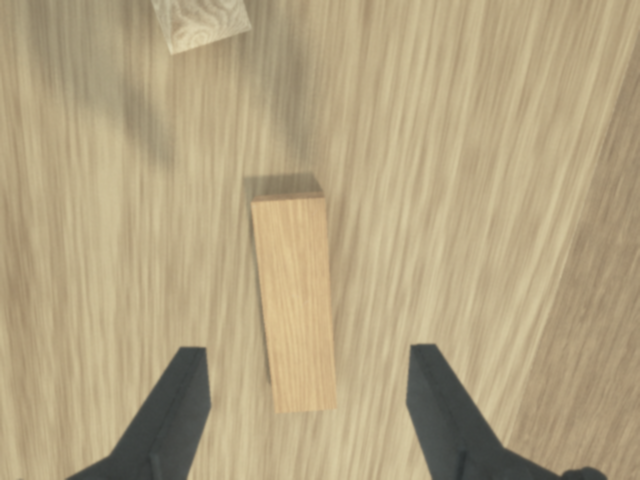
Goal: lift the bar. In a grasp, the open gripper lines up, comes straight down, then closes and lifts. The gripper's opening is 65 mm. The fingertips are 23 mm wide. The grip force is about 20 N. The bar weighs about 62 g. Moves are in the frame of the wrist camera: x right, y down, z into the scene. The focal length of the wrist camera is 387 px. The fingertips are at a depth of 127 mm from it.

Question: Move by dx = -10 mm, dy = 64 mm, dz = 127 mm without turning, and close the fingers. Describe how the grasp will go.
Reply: It's held firmly, and lifts cleanly.
